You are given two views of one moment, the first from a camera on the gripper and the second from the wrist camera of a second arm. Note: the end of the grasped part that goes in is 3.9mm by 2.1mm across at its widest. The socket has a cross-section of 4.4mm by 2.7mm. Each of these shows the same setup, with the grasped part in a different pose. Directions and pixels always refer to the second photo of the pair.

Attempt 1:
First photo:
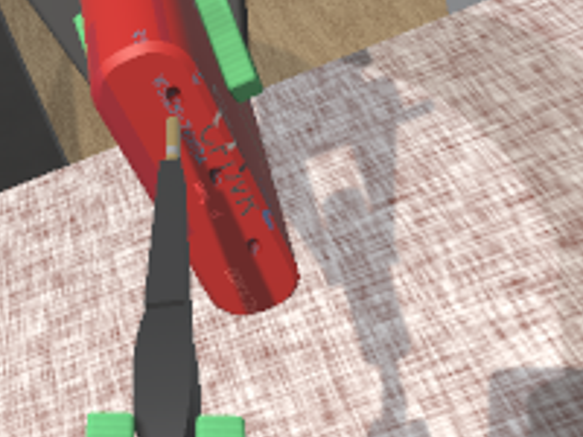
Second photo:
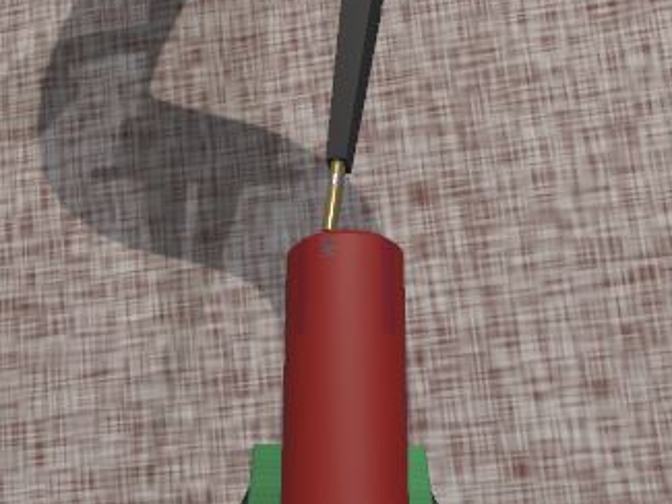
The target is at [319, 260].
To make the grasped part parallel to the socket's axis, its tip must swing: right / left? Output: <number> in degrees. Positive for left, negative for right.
-7
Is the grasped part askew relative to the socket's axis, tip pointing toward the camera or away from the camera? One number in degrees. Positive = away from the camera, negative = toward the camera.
2
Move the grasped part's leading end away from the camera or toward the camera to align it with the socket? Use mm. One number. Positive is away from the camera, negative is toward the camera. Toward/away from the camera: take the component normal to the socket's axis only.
-1.4

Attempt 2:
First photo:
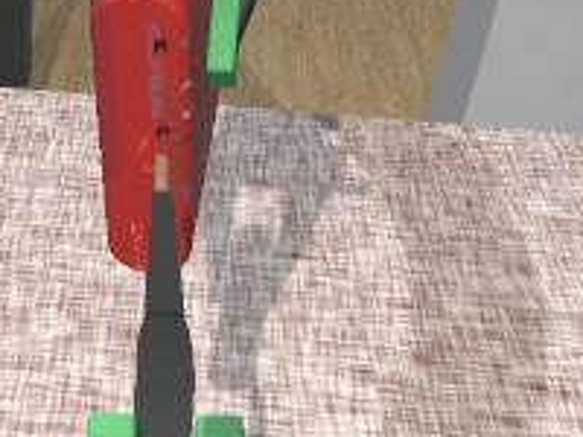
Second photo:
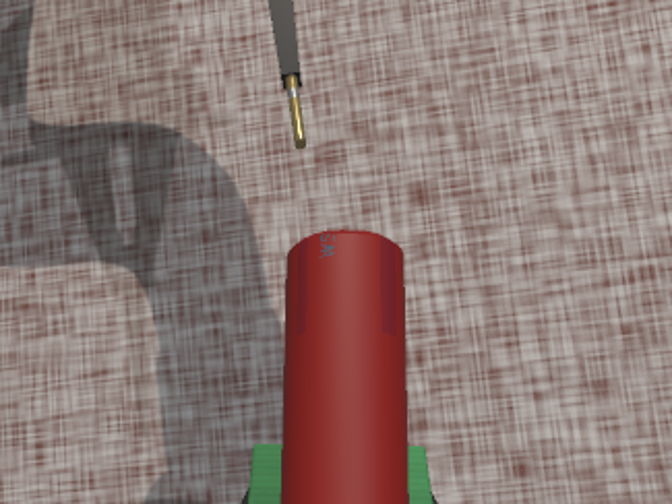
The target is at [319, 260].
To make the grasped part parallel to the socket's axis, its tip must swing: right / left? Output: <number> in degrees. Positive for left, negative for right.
8
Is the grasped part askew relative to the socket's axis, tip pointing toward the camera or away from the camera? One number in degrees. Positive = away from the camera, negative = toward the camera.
6
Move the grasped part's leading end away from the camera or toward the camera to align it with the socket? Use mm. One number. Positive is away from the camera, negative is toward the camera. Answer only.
-6.5

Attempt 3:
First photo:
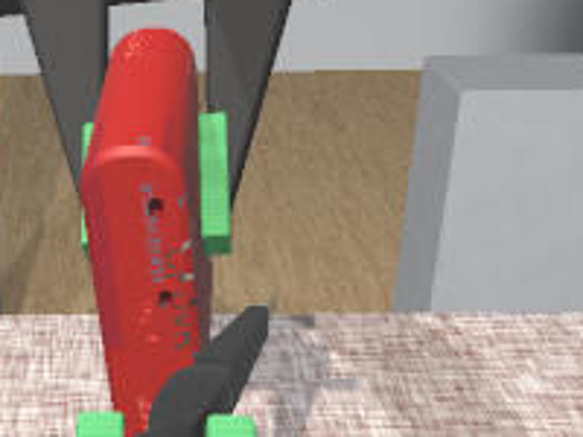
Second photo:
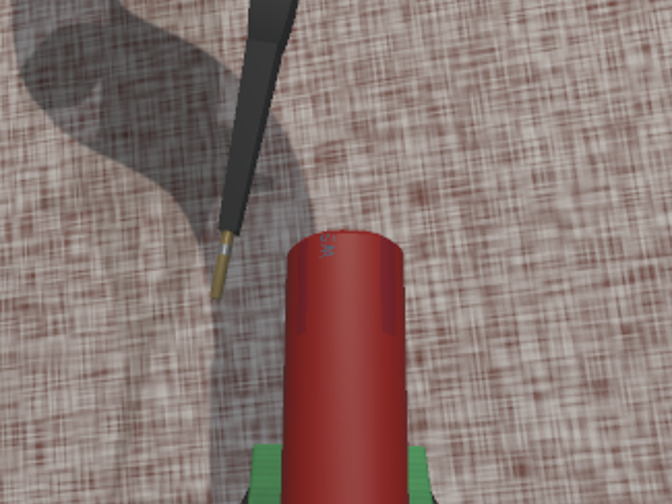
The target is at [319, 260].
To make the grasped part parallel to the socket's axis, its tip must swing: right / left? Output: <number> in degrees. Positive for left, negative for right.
-9
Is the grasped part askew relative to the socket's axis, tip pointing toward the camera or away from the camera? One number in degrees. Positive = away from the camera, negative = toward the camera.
19
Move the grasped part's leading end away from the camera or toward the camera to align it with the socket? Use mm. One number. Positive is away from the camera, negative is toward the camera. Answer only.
-21.1

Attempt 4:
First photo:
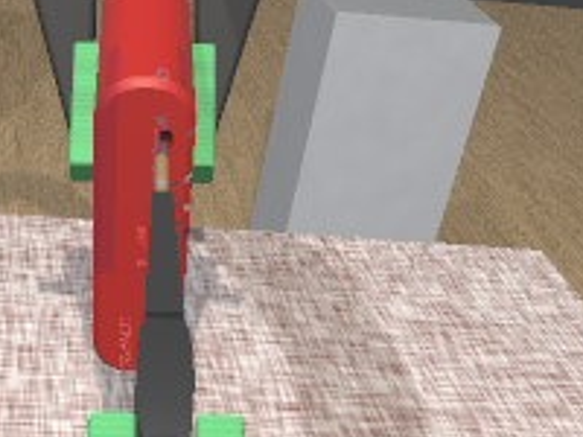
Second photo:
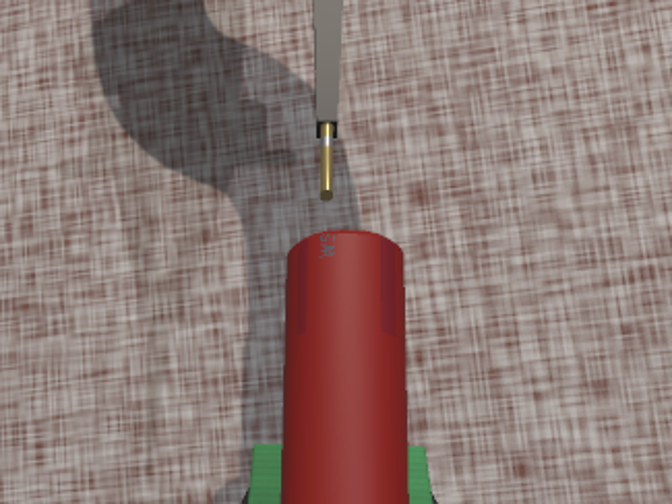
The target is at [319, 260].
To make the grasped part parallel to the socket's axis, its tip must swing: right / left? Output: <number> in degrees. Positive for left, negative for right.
0
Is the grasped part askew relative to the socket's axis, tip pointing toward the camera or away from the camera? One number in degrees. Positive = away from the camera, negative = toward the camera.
0
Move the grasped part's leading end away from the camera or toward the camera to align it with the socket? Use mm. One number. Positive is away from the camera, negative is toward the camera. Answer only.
1.7

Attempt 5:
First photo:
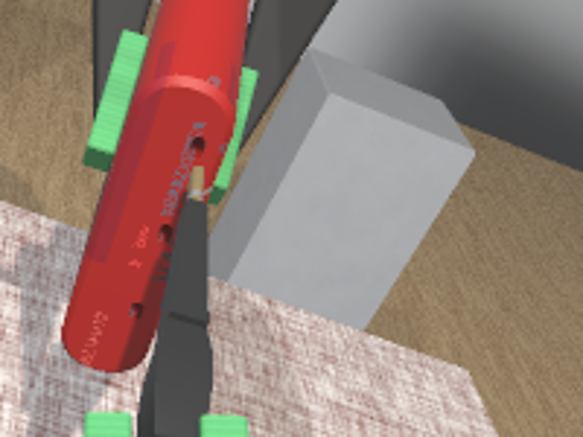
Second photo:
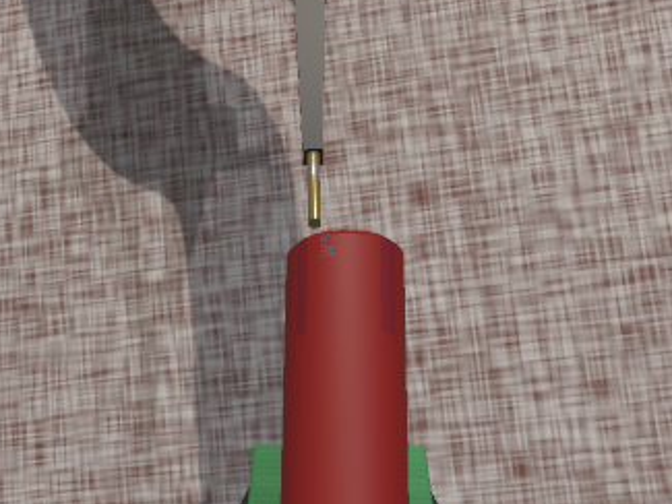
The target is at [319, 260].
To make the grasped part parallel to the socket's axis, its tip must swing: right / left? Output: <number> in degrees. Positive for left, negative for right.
2
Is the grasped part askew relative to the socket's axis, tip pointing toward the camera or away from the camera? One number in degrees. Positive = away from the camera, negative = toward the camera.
0
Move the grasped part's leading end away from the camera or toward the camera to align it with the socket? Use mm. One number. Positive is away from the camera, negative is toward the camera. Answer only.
-1.1

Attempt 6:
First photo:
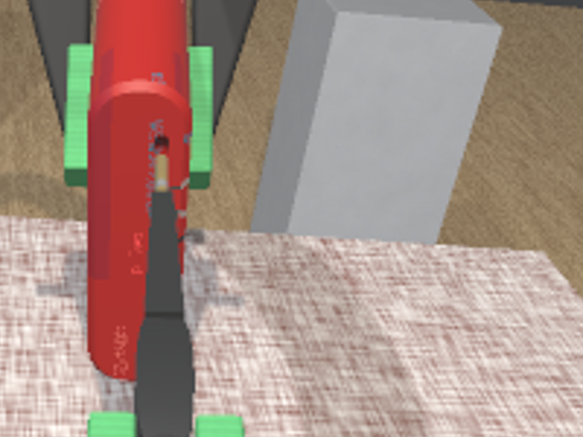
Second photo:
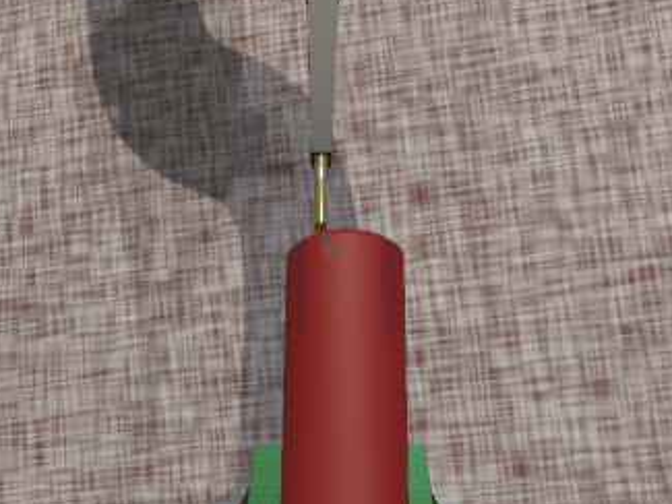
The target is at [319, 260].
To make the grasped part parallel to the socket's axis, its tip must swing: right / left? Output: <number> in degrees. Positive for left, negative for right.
0
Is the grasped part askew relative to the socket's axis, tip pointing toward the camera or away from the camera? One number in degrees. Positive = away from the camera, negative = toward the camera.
0
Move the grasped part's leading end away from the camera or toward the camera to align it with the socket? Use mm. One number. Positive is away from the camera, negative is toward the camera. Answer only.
0.0
